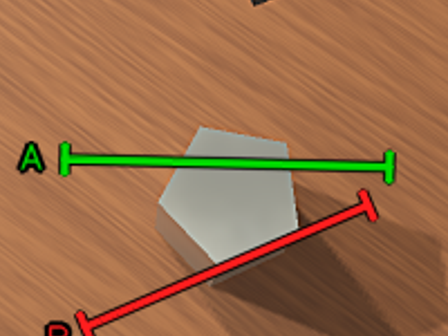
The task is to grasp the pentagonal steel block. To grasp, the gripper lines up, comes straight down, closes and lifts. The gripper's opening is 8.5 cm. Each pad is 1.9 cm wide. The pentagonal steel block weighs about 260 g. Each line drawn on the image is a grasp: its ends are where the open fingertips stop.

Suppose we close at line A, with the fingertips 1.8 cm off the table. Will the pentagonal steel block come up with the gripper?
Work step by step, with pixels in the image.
Open fingertips: (64, 159) and (389, 167)
Way in: clear.
The fingers overlap it by 2.3 cm from their tips.
Width at the pads: 2.9 cm
Once gripped, the pads press on it about 20° from head-on.
Weight: about 260 g
Center of mass: (227, 207), 1.1 cm horizontally from the middle of where it's gripped
The pads can hold that.
Answer: Yes
